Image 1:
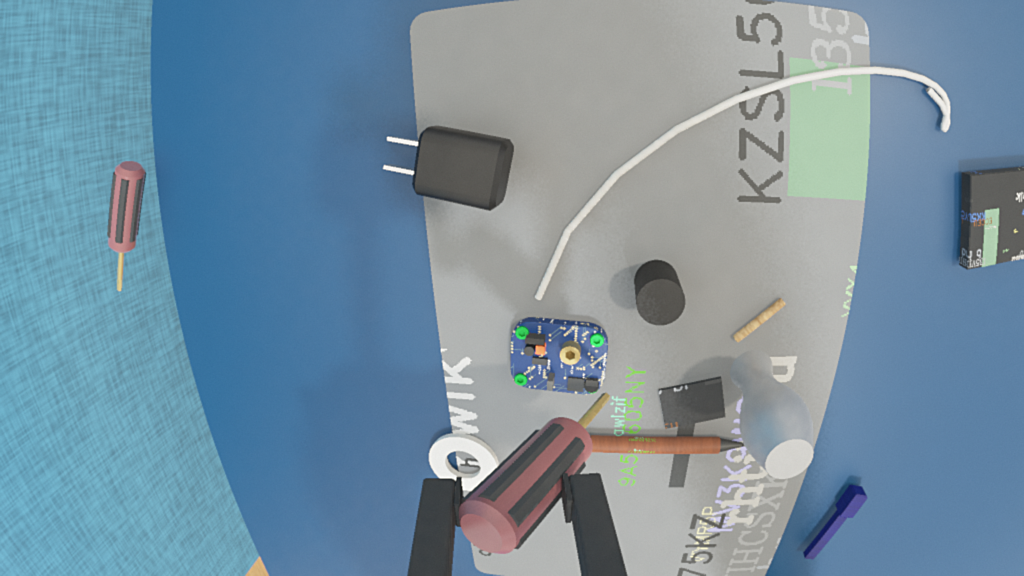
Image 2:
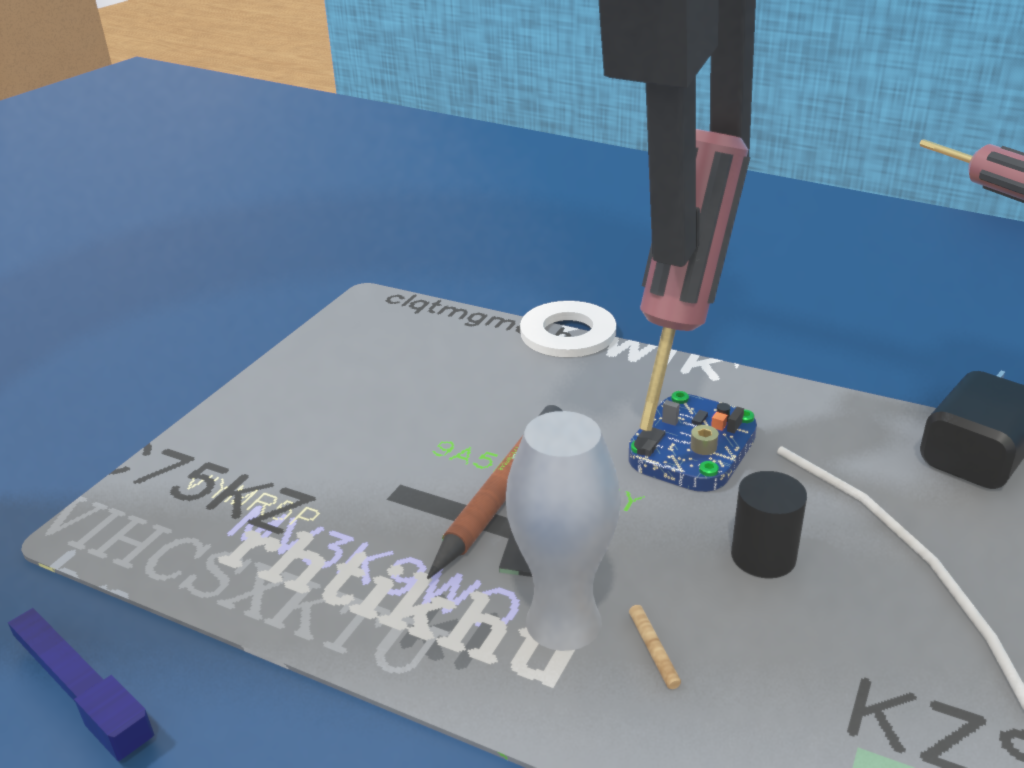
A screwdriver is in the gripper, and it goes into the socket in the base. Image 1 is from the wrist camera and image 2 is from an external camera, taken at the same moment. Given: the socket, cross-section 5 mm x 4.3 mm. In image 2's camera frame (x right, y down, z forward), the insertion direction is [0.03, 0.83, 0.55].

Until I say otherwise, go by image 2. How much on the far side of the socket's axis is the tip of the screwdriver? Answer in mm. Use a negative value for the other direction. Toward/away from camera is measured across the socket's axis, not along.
-12

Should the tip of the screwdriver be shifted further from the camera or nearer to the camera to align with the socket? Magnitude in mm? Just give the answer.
12 mm further

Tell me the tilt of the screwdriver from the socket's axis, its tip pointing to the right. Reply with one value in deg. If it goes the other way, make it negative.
-9

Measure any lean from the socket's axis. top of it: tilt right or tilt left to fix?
left

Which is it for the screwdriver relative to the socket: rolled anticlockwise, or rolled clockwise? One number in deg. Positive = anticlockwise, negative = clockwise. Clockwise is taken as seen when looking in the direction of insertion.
2

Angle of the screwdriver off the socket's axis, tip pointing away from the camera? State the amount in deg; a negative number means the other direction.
-19

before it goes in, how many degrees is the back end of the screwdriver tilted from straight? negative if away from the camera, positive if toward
-19°

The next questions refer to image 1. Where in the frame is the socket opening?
(570, 355)

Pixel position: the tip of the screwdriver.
(606, 396)

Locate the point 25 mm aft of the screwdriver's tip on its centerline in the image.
(583, 422)

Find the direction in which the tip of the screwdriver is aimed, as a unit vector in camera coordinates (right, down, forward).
[0.53, -0.26, 0.81]

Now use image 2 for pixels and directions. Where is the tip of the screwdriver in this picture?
(645, 429)

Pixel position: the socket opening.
(704, 432)

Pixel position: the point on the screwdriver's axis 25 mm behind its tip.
(662, 358)

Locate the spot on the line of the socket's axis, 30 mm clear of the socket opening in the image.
(711, 359)

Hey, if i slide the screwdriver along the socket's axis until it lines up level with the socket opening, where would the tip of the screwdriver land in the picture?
(644, 448)

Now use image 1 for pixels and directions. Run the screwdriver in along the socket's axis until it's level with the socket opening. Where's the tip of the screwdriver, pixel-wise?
(606, 386)
